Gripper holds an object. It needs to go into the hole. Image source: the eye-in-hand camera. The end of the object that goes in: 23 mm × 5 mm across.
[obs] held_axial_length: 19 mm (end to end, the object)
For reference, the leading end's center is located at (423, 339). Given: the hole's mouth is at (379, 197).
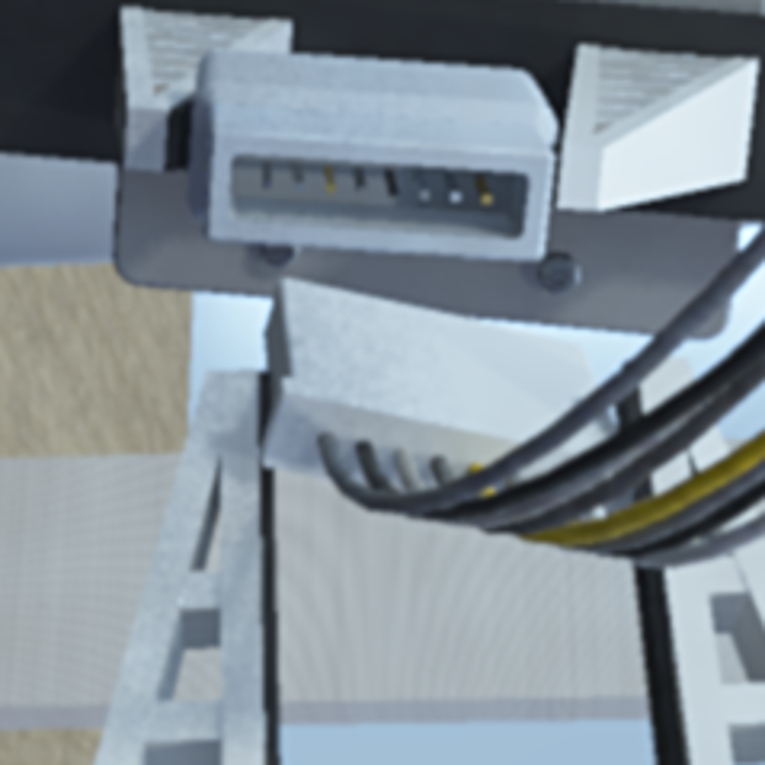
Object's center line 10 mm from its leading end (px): (440, 404)
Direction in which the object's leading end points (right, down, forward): [-0.08, -0.45, 0.89]
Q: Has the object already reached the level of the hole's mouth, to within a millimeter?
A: No
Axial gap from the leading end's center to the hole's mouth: 16.8 mm
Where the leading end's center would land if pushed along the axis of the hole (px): (406, 267)
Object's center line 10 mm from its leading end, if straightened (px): (436, 390)
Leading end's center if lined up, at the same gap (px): (393, 262)
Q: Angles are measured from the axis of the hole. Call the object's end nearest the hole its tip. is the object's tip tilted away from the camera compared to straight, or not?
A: no
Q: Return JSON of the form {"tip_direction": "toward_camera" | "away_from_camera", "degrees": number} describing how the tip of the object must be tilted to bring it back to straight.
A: {"tip_direction": "away_from_camera", "degrees": 6}
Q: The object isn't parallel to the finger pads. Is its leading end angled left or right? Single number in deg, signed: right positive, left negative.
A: -3
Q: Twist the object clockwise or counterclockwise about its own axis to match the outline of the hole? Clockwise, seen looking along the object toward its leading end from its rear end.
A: Counterclockwise
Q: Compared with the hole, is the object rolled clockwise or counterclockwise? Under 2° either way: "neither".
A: Clockwise
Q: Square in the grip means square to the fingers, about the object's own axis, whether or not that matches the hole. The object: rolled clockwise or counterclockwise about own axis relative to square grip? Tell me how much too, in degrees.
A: 16° clockwise
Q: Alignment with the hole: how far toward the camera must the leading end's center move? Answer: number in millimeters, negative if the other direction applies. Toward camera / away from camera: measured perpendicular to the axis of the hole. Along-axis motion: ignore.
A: 6.2
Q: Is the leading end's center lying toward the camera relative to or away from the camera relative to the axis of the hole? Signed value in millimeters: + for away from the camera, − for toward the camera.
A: 6.2
